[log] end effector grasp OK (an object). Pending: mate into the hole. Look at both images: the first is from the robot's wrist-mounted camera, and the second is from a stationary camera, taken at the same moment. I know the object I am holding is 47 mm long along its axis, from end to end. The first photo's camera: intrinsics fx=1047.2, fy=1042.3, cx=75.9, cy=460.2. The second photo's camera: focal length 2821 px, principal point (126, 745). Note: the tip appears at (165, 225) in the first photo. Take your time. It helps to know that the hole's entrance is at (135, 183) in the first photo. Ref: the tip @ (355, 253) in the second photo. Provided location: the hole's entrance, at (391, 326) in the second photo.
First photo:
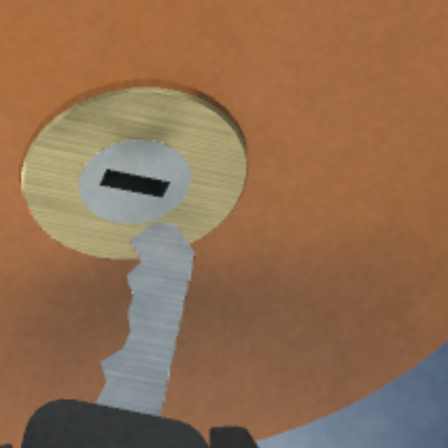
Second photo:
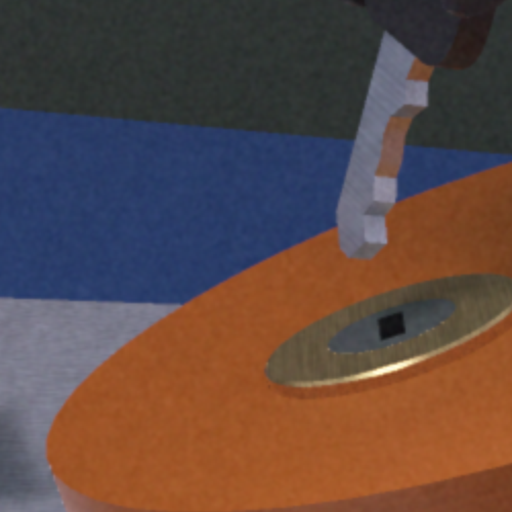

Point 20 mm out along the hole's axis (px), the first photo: (148, 302)
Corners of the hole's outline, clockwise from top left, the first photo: (106, 168), (170, 181), (162, 197), (99, 185)
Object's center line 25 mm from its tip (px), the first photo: (124, 420)
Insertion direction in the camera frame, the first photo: [-0.05, -0.85, 0.52]
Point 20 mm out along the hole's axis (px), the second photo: (336, 153)
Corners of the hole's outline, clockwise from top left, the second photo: (377, 319), (402, 311), (406, 333), (380, 341)
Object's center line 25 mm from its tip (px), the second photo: (415, 32)
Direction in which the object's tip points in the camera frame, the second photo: [-0.21, 0.84, 0.50]
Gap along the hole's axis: 8.2 mm
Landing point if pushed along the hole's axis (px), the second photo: (377, 323)
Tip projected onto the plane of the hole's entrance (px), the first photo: (159, 179)
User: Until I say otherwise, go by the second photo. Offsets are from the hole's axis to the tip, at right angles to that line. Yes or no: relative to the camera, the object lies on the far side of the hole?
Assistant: Yes
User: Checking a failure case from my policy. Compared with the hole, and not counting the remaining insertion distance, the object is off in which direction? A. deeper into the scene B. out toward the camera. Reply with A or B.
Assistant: A
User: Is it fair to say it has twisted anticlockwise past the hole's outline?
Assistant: Yes
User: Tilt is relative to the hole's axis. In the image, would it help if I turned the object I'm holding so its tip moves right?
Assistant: Yes
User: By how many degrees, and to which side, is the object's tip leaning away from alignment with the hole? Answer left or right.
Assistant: 31 degrees, left
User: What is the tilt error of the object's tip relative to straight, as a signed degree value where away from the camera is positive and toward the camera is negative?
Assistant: +8°
